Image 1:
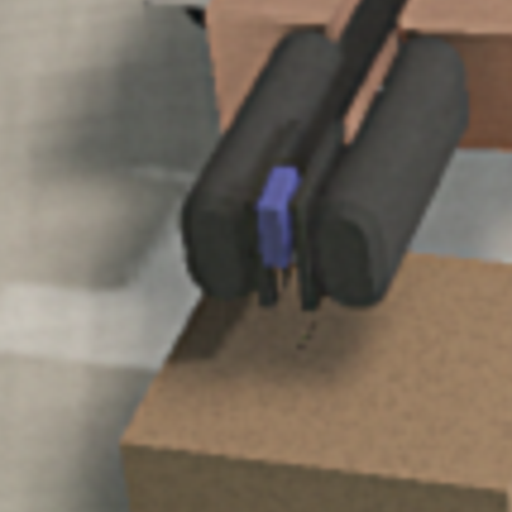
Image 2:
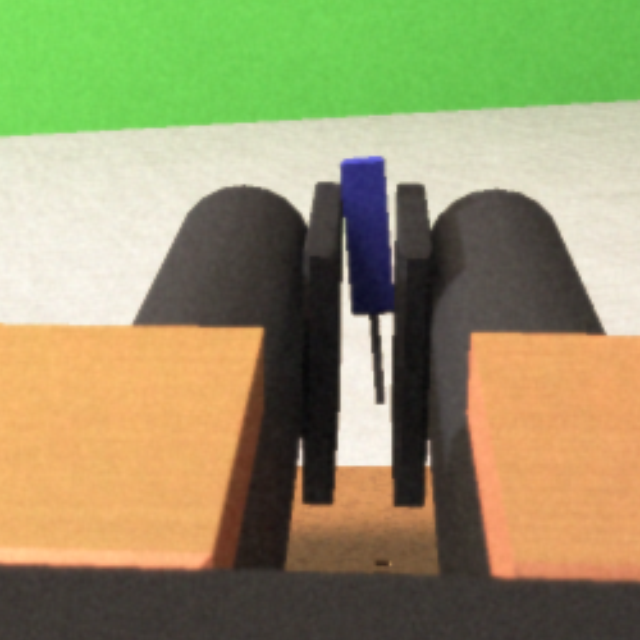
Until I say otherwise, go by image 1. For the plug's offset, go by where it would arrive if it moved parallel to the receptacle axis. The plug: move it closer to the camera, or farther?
Farther
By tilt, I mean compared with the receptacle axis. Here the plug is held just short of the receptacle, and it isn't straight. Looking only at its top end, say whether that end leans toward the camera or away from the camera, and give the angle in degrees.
Toward the camera, 8°
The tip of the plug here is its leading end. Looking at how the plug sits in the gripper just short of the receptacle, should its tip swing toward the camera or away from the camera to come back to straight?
Its tip should swing 8° toward the camera.
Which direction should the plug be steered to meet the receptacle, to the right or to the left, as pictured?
It should be steered to the right.
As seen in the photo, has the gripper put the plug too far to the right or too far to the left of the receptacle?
It has put it too far to the left.
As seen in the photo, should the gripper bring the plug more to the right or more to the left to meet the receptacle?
It should bring it more to the right.
